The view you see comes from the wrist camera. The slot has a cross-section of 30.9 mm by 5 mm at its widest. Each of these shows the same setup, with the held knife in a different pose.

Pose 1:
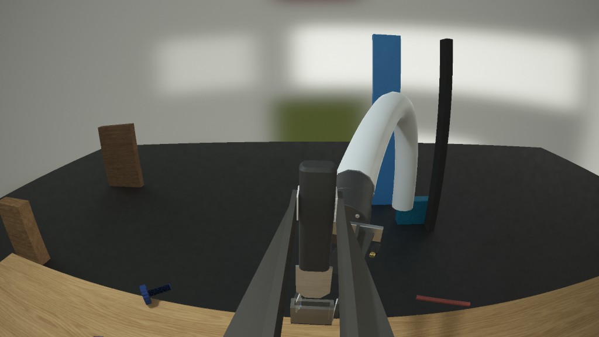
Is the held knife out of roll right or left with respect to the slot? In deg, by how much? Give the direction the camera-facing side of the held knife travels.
0°

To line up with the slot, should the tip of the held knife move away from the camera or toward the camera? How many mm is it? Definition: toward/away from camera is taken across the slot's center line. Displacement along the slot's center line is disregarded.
0 mm

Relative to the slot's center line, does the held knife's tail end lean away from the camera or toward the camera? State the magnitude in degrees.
0°

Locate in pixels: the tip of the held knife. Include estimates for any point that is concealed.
(312, 297)

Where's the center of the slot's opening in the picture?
(312, 303)

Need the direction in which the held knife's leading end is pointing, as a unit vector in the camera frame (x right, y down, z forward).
[0.00, 0.90, 0.44]

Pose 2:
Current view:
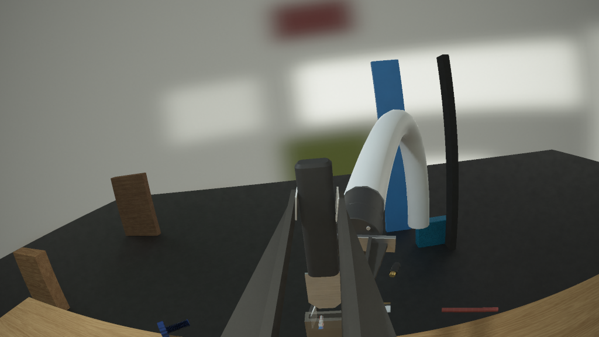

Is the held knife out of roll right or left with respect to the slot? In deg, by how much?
0°

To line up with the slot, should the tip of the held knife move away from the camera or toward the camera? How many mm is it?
0 mm

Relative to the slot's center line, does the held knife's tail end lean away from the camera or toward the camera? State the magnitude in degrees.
0°

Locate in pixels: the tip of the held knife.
(326, 307)

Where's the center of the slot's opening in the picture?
(327, 315)

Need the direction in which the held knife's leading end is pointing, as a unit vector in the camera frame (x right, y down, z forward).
[0.11, 0.94, 0.31]

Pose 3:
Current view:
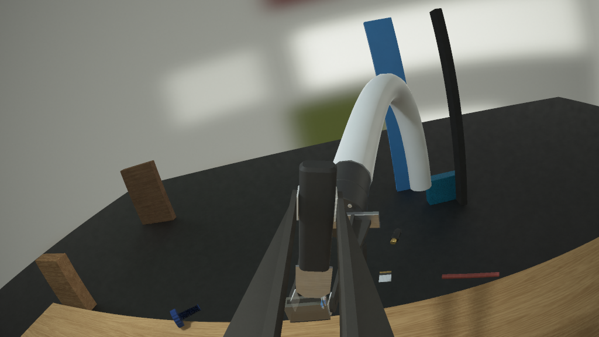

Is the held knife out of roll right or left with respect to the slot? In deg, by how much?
0°

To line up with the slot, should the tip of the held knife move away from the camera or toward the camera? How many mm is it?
away, 4 mm

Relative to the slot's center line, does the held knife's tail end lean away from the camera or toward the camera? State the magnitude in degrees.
toward, 4°

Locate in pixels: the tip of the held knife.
(312, 297)

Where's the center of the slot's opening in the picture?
(304, 300)

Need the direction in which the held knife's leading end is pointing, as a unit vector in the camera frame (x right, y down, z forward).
[0.00, 0.90, 0.44]

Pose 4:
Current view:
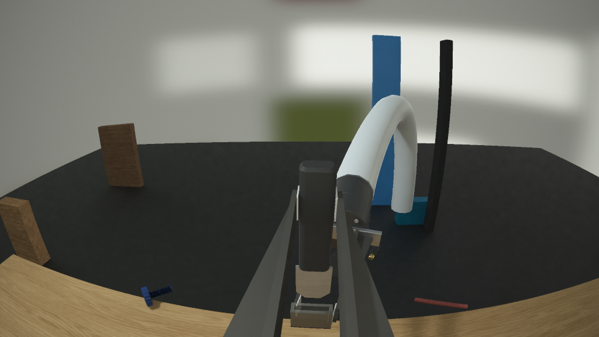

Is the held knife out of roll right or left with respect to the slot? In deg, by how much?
0°

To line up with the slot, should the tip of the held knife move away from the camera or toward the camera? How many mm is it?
away, 1 mm

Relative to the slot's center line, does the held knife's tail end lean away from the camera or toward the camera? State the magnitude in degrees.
0°

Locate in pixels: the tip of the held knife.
(312, 297)

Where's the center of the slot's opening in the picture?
(311, 308)

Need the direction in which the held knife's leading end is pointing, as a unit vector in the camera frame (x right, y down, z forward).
[0.00, 0.90, 0.44]

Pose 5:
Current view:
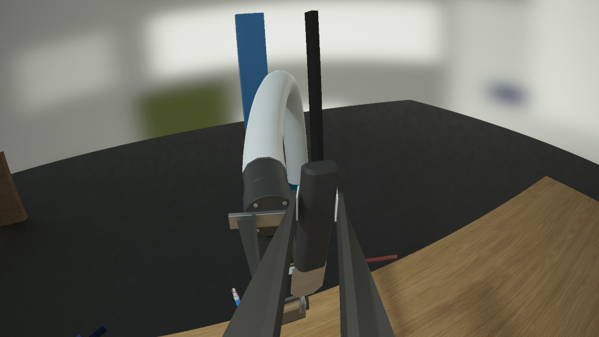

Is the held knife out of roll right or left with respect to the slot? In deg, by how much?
0°

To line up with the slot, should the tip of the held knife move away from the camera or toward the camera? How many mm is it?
toward, 7 mm

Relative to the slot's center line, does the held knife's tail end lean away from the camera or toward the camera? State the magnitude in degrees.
away, 2°

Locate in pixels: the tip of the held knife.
(306, 294)

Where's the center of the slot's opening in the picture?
(283, 304)

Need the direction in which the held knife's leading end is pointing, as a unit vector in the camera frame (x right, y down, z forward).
[-0.06, 0.88, 0.46]

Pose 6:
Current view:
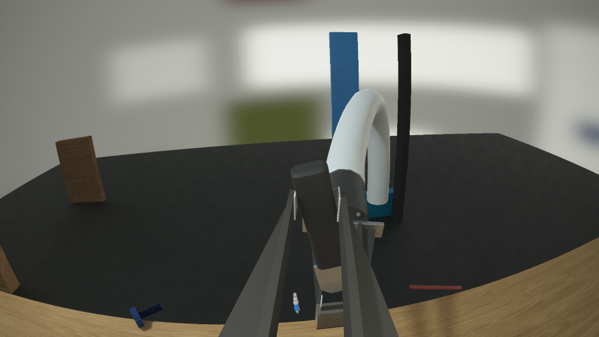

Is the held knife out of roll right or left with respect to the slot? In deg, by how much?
left, 2°

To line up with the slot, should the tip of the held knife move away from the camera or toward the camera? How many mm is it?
toward, 8 mm

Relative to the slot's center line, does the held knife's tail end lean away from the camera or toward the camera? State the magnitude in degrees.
toward, 6°

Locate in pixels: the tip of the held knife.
(338, 291)

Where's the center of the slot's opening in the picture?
(338, 306)

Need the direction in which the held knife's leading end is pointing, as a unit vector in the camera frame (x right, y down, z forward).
[0.22, 0.85, 0.47]

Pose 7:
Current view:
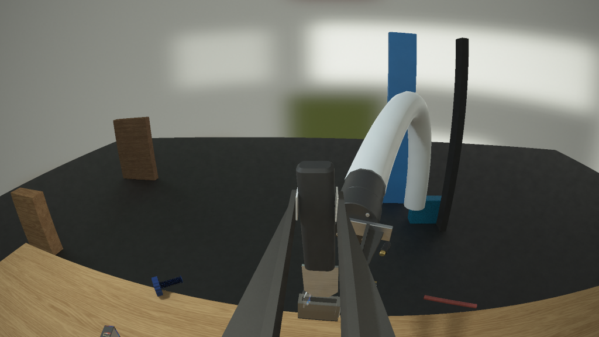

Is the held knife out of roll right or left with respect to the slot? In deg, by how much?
left, 1°

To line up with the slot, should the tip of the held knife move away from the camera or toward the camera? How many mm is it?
away, 5 mm

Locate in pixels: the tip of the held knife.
(321, 296)

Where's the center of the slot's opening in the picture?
(319, 299)

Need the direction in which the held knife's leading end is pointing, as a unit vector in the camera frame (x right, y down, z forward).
[0.07, 0.89, 0.45]

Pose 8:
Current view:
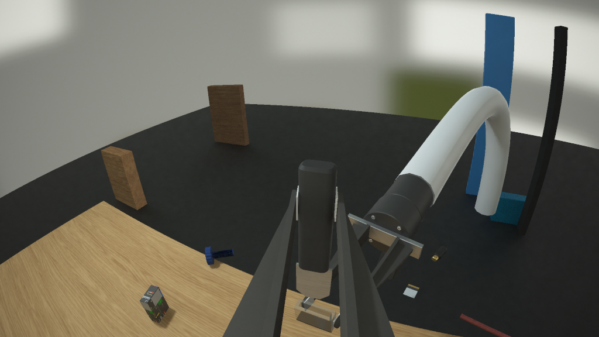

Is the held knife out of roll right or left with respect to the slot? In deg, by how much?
right, 11°

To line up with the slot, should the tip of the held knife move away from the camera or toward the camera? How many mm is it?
away, 2 mm

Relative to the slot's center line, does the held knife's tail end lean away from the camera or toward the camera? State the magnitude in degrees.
away, 6°

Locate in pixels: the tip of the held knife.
(312, 297)

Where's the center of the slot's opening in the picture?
(314, 309)

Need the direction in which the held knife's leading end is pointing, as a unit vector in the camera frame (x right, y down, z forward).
[0.00, 0.90, 0.44]
